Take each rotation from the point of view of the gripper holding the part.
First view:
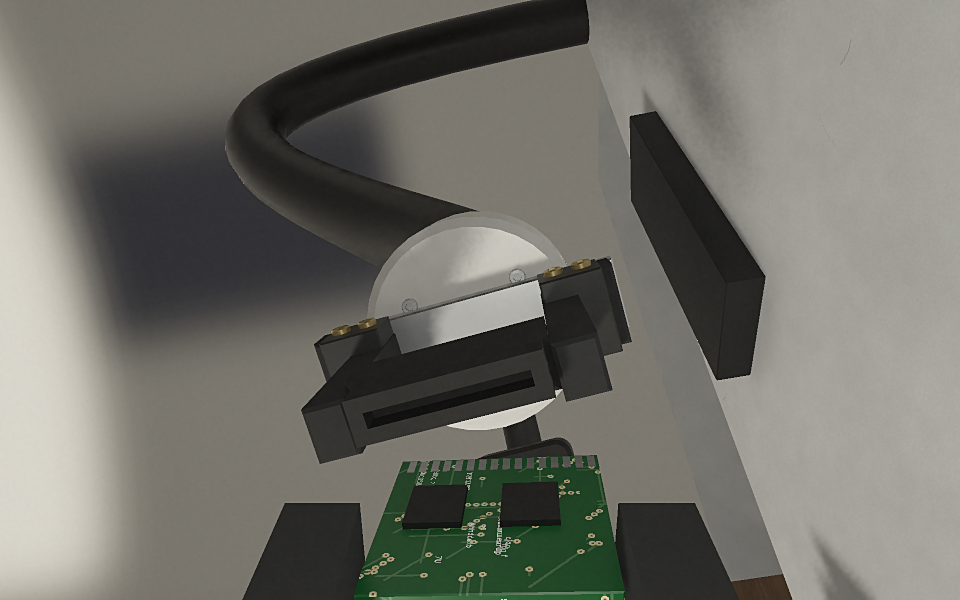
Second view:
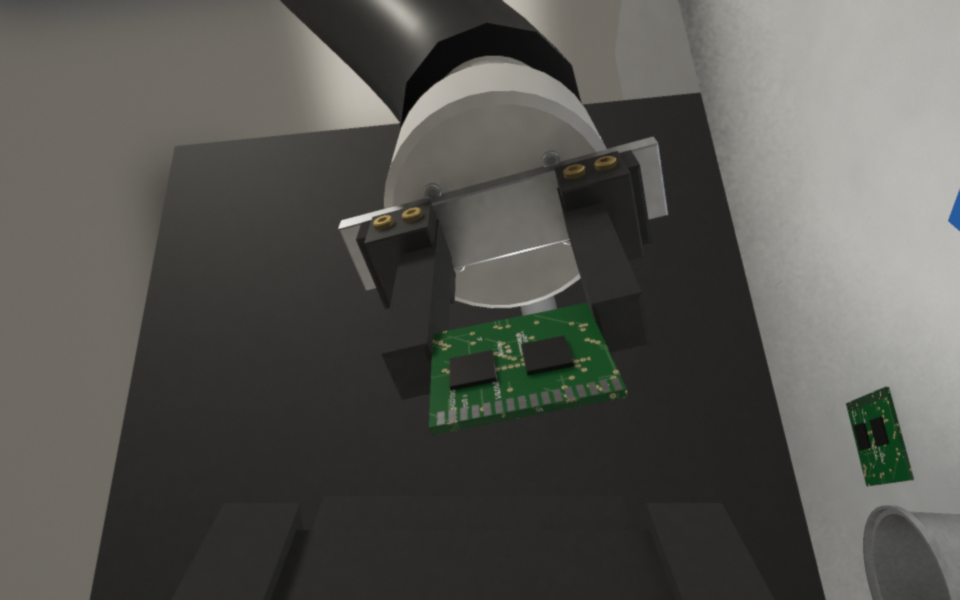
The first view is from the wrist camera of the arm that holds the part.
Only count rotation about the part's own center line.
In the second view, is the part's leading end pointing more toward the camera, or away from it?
toward
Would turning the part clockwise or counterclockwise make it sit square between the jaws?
clockwise
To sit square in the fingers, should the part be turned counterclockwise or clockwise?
clockwise
